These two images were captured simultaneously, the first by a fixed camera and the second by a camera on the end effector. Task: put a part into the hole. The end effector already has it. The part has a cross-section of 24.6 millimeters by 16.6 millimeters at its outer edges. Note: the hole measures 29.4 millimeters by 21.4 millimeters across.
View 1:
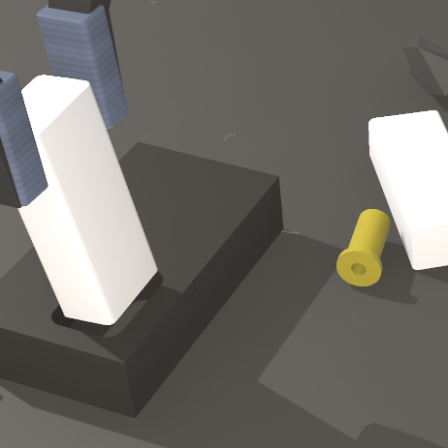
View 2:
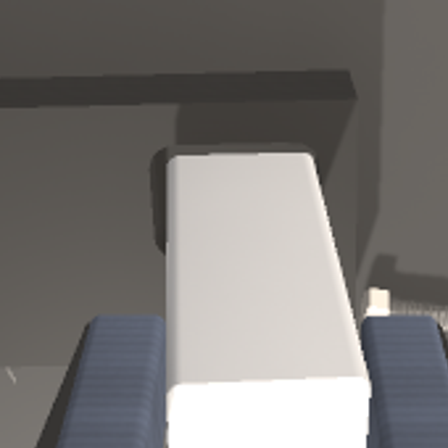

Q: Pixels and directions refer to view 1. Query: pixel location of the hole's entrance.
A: (108, 297)
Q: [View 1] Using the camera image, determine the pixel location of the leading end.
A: (111, 291)
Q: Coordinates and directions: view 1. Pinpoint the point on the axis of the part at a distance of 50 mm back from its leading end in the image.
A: (52, 144)
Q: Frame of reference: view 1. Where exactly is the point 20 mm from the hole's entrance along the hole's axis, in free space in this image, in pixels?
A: (97, 241)
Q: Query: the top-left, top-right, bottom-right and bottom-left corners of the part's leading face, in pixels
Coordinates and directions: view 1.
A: (111, 258), (160, 267), (112, 326), (61, 316)
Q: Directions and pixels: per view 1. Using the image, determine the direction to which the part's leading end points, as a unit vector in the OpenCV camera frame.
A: [0.11, 0.75, 0.65]
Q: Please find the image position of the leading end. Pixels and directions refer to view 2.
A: (240, 197)
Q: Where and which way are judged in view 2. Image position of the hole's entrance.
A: (235, 202)
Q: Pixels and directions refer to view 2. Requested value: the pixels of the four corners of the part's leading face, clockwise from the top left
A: (166, 155), (313, 151), (310, 237), (171, 241)
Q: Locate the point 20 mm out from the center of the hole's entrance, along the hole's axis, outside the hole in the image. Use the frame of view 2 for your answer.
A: (233, 247)
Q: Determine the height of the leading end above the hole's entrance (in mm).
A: 3.7 mm
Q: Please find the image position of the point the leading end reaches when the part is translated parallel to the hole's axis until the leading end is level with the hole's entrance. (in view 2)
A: (241, 190)
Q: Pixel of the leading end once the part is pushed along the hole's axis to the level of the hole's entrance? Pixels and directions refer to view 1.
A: (113, 301)
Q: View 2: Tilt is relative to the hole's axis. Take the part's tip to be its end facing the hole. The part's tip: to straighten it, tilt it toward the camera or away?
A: Away, by 7°.
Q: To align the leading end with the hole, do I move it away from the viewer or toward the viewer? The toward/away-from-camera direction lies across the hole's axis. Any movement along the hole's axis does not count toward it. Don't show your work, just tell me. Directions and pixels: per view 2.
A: away
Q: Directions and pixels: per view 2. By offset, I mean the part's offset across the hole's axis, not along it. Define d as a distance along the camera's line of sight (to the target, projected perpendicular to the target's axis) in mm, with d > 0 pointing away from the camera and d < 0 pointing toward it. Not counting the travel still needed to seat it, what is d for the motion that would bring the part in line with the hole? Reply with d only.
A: 2.4
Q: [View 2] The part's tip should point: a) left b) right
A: b
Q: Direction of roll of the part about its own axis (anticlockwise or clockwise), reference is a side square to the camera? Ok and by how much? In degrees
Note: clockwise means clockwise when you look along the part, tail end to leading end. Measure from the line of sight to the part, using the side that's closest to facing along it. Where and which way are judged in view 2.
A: clockwise, 6 degrees
